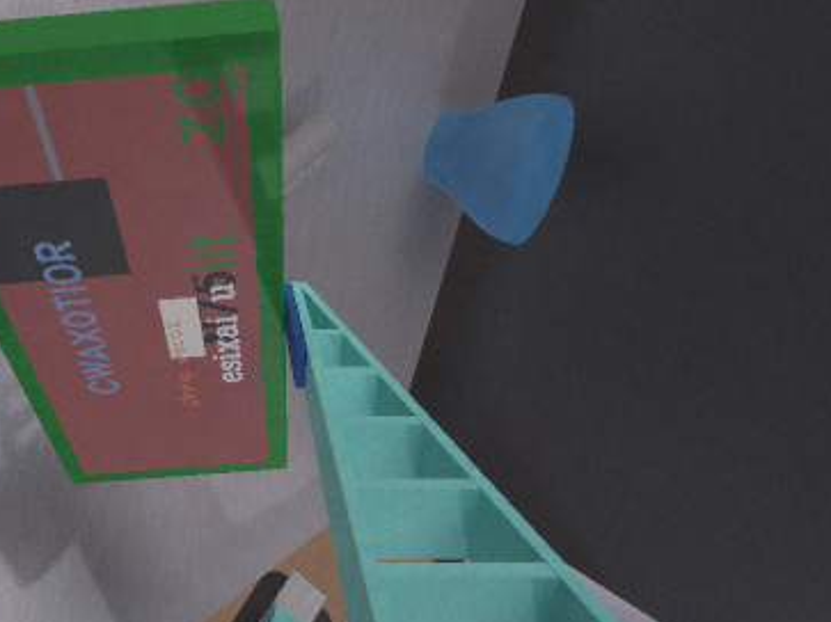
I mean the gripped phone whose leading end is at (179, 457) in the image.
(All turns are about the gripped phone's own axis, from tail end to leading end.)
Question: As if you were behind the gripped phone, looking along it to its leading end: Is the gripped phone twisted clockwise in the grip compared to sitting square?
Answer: no
